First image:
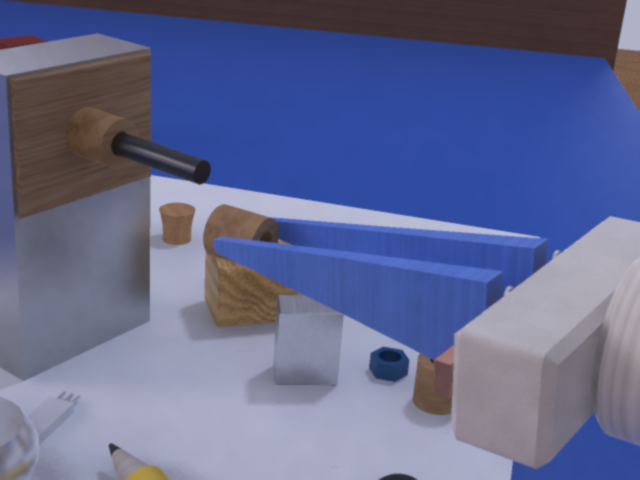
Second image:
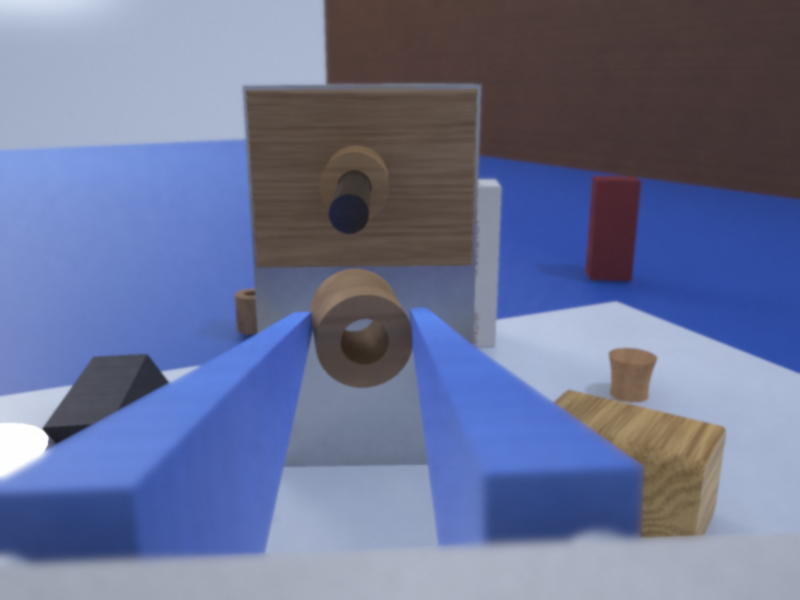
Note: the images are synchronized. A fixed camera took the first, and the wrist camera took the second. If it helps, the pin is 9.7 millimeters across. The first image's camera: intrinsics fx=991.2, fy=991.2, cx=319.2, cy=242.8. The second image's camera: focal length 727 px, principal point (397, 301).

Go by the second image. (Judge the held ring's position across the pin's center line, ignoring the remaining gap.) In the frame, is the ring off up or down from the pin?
down

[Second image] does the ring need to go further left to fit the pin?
yes

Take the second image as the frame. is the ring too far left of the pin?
no

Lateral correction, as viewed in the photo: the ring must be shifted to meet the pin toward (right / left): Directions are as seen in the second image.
Left

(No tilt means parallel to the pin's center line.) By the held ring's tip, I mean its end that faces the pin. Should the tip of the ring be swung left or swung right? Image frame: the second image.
It should be swung right.
